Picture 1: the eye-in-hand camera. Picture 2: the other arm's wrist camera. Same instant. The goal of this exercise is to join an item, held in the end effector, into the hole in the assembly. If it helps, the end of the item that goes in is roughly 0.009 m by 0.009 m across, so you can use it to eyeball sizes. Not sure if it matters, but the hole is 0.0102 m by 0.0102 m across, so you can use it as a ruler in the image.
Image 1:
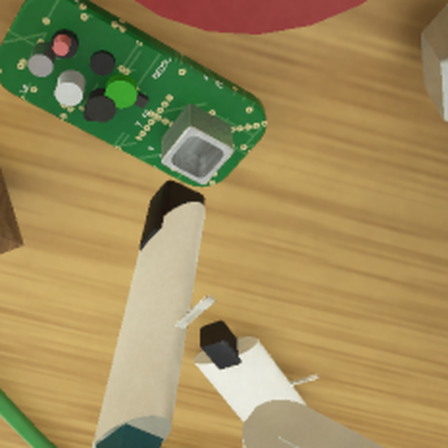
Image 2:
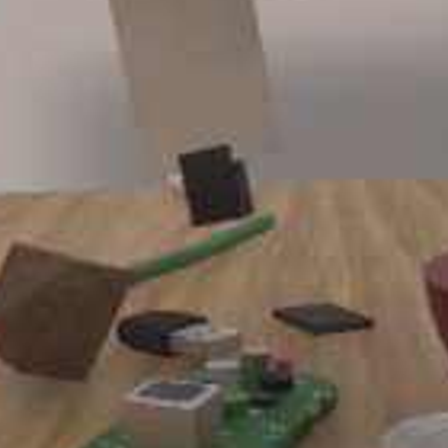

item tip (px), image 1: x=177, y=198
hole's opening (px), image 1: x=197, y=157
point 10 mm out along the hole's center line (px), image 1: x=197, y=183
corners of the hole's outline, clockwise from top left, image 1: x=191, y=133, x=227, y=152, x=202, y=180, x=167, y=162
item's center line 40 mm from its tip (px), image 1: x=140, y=384
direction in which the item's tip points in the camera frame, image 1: [0.21, -0.70, 0.68]
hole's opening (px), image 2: x=172, y=391
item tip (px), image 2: x=223, y=221
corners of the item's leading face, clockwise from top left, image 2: x=191, y=228, x=206, y=223, x=255, y=213, x=241, y=218
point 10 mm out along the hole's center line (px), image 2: x=170, y=334
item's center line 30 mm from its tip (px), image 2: x=188, y=44
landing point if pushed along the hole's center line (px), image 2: x=227, y=380
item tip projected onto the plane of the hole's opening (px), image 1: x=178, y=121
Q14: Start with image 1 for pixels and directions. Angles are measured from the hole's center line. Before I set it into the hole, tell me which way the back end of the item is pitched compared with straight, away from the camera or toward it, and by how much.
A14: Away from the camera by 8°
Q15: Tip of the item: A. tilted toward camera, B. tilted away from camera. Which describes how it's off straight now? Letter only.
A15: A
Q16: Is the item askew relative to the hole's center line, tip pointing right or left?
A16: right
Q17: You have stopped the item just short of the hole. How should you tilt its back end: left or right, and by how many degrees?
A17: Right, 8°
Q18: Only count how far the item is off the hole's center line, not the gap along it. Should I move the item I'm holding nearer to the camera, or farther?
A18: I should move it farther.
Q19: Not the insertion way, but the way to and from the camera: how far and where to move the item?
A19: 10.3 mm farther from the camera
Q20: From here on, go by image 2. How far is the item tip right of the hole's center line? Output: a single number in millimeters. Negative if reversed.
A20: 9.2
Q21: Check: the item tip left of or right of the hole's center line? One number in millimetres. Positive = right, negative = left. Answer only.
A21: 9.2
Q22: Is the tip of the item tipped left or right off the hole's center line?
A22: right
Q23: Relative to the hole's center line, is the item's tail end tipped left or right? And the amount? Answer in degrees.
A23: left, 10 degrees
